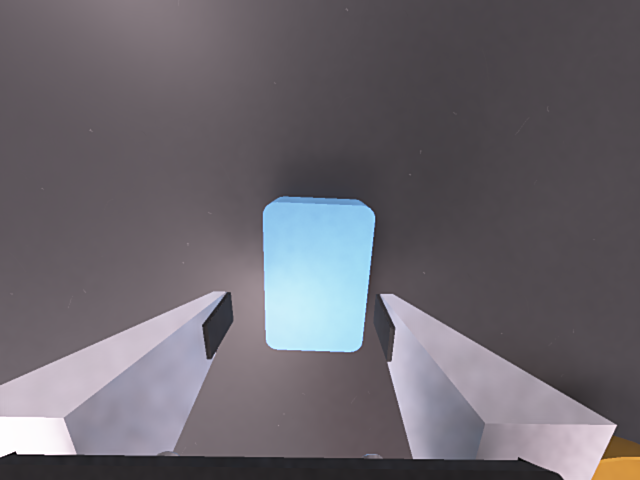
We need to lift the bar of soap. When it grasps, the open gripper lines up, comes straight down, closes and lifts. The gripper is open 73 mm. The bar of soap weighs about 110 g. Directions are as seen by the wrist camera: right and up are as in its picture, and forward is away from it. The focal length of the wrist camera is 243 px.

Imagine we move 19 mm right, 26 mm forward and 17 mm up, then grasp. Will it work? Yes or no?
No
